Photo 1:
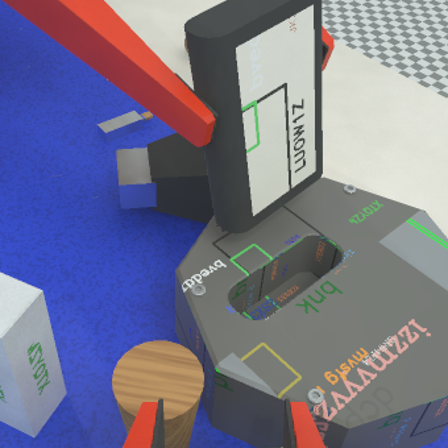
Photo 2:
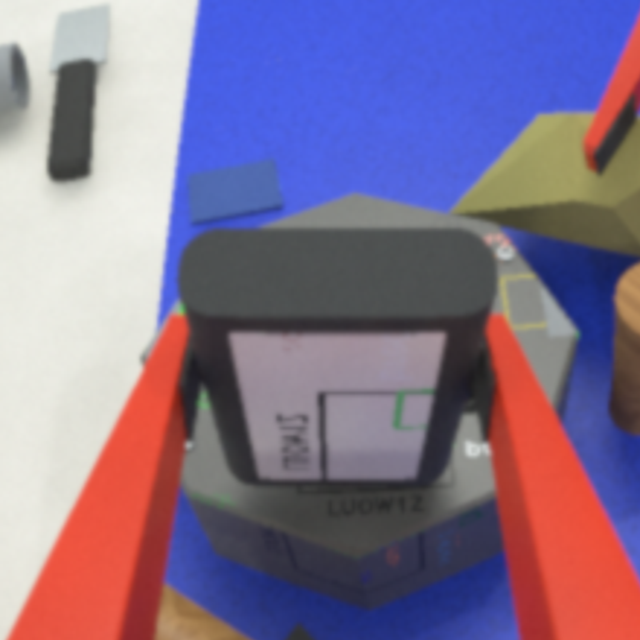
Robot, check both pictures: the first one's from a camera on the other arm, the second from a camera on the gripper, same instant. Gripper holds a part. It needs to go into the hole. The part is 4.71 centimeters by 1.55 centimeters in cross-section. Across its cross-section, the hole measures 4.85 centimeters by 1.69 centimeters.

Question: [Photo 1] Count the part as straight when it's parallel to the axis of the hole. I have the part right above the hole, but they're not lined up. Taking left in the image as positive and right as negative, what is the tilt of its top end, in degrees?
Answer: 10°

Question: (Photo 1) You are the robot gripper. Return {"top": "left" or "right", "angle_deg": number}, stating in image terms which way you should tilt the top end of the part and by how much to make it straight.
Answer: {"top": "right", "angle_deg": 10}

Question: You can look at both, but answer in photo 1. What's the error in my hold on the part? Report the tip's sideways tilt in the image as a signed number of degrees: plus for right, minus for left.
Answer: 10°

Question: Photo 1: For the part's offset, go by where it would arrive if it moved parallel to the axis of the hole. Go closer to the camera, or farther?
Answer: Closer.

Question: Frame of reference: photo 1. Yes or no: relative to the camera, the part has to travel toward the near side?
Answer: Yes

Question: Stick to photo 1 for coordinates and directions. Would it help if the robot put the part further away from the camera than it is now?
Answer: No

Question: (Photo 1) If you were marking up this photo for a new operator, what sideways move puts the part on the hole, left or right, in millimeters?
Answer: Right, 10.7 mm

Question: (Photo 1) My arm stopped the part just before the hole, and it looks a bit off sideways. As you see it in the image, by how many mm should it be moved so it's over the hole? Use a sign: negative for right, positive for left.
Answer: -10.7 mm
